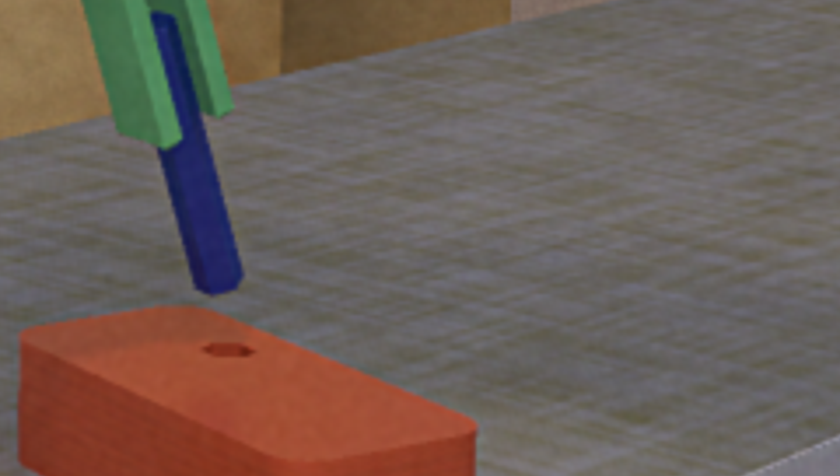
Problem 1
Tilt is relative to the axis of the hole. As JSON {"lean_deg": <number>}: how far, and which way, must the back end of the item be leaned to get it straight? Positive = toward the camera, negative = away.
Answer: {"lean_deg": -14}
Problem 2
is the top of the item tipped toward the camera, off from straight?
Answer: yes
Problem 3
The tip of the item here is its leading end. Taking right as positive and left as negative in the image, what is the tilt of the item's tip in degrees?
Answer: 14°
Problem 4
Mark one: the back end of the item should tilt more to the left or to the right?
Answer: right
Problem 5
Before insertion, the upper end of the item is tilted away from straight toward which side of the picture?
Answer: Left
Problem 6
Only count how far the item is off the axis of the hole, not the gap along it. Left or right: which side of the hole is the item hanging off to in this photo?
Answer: left
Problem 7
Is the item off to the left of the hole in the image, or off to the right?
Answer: It's off to the left.
